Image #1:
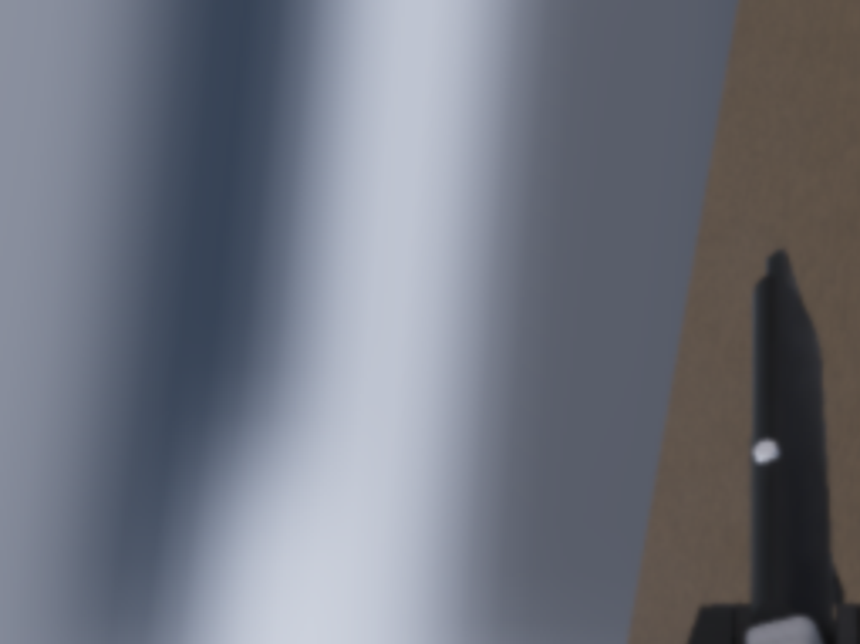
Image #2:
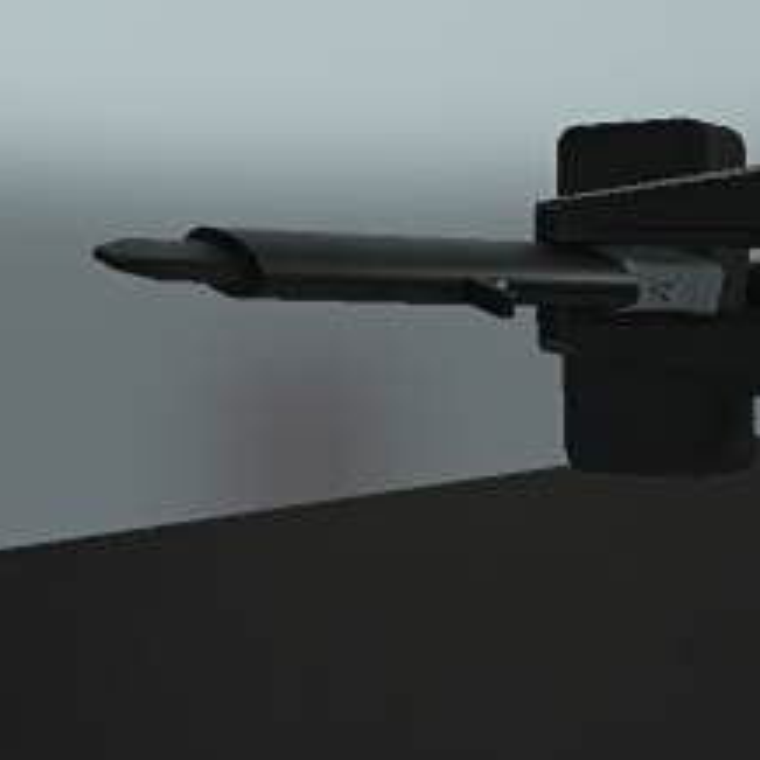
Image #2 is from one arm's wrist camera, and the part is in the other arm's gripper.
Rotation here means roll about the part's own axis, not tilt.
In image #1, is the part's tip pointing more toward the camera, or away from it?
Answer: Away
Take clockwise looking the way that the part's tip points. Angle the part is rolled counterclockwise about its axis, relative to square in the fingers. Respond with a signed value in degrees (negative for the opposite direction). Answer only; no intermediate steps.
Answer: 16.5
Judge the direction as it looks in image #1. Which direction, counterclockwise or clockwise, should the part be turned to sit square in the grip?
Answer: Clockwise
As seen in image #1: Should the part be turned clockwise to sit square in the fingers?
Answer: Yes
